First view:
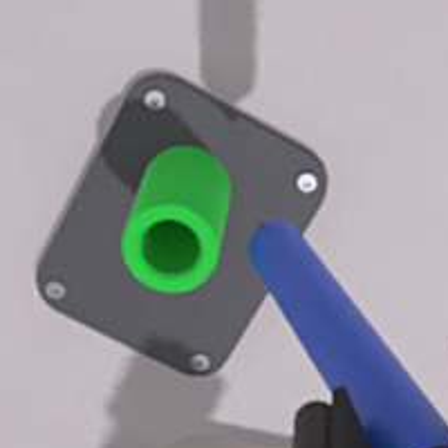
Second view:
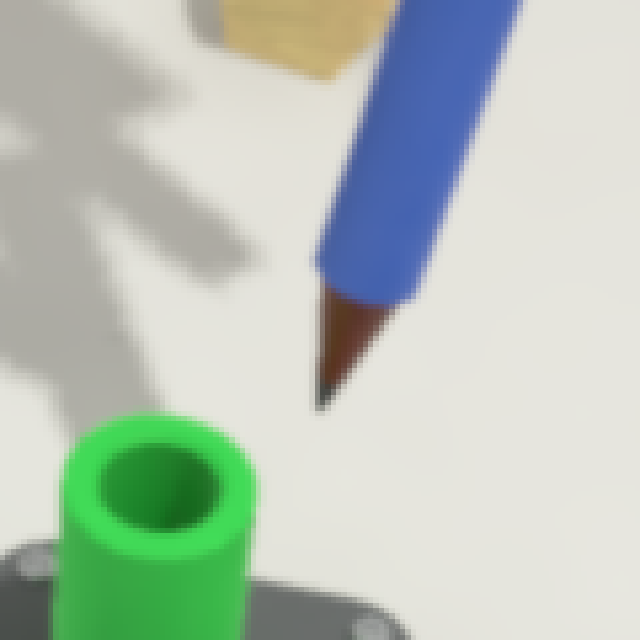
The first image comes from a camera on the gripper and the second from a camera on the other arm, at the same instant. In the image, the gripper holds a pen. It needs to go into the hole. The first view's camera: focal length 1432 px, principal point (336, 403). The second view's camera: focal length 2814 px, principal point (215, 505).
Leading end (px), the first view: (260, 225)
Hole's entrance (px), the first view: (169, 249)
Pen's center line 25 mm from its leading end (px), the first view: (285, 261)
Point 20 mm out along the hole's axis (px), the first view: (158, 291)
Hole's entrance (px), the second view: (159, 481)
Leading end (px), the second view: (319, 409)
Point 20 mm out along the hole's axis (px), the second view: (172, 332)
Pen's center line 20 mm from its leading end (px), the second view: (377, 240)
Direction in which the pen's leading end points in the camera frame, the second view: [-0.25, 0.77, 0.58]
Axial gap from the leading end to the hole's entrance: 0.3 mm
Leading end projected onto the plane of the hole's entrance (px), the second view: (319, 411)
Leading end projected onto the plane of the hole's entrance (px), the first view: (260, 225)
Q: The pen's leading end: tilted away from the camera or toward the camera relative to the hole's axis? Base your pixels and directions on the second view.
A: Toward
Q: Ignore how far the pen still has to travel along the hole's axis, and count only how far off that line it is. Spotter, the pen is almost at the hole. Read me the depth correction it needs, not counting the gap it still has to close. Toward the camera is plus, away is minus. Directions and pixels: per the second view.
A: +11.7 mm
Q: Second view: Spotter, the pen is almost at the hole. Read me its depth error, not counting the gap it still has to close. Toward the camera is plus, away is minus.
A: -11.7 mm
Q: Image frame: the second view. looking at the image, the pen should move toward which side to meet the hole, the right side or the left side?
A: the left side
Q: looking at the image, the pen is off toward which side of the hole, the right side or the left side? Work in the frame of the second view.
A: the right side
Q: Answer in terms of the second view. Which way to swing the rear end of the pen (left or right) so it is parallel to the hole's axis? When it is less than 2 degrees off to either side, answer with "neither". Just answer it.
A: Left
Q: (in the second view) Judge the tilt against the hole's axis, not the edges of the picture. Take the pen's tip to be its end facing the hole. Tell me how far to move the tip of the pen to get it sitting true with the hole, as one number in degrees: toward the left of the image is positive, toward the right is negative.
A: -10°
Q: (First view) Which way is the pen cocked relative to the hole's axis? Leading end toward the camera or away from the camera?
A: Away
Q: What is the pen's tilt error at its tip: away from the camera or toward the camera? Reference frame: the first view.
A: The tip is off by 10° away from the camera.
